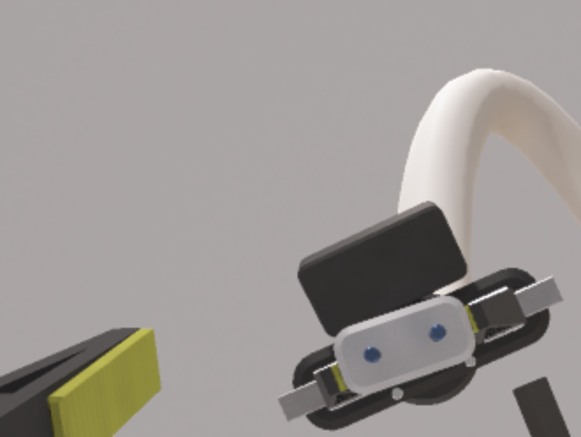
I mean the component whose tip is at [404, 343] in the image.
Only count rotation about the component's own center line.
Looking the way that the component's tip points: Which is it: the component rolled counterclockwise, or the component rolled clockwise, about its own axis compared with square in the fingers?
counterclockwise
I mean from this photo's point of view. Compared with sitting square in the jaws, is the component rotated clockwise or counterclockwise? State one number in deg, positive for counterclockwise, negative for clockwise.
-5
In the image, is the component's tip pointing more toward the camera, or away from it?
toward
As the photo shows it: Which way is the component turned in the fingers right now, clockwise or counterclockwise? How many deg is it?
clockwise, 5°
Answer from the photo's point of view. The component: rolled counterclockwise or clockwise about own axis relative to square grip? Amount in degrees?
clockwise, 5°
